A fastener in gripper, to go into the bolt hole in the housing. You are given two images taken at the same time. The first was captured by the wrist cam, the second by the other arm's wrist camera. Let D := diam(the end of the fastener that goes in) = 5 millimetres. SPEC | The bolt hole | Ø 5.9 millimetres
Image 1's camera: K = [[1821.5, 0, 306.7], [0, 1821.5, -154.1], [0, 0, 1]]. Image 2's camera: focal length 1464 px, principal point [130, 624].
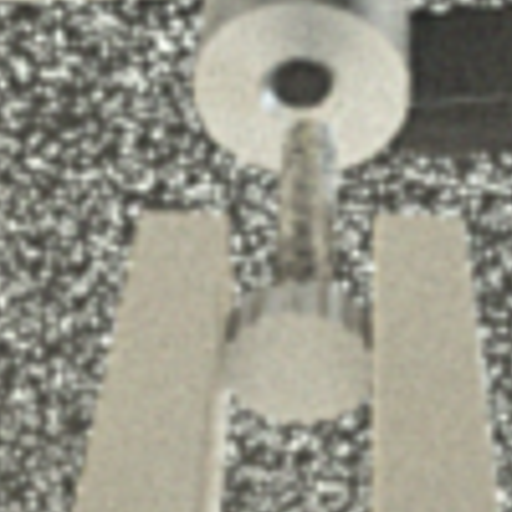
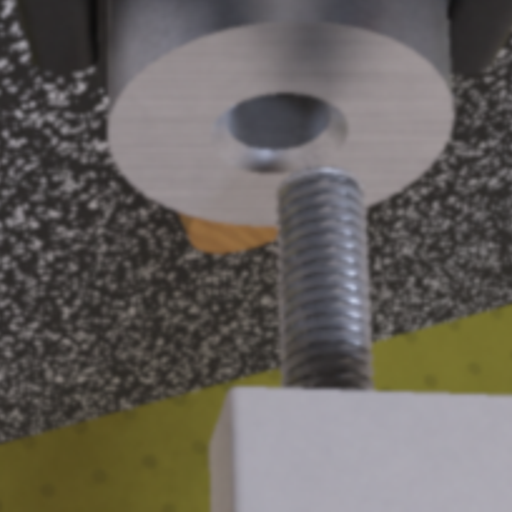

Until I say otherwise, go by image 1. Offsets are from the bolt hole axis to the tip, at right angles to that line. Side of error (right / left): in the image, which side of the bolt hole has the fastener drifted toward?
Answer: Right
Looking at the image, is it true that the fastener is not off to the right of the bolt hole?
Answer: No
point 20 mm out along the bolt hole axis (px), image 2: [289, 461]
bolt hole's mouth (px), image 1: [300, 91]
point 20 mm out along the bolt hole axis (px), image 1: [291, 244]
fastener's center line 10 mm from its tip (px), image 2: [325, 352]
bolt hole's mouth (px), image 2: [278, 135]
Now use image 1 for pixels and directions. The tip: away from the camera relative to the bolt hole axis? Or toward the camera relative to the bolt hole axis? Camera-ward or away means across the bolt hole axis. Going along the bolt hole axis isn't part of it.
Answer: away
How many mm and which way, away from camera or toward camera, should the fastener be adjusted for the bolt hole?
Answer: 2 mm toward the camera.
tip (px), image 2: [319, 189]
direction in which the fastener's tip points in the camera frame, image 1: [0.03, -0.50, 0.86]
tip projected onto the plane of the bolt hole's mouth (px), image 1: [311, 109]
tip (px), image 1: [310, 137]
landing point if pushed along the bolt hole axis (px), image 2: [317, 126]
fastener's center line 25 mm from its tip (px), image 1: [299, 344]
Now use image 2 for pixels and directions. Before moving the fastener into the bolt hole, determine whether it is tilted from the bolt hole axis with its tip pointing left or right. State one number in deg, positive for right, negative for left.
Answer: 0
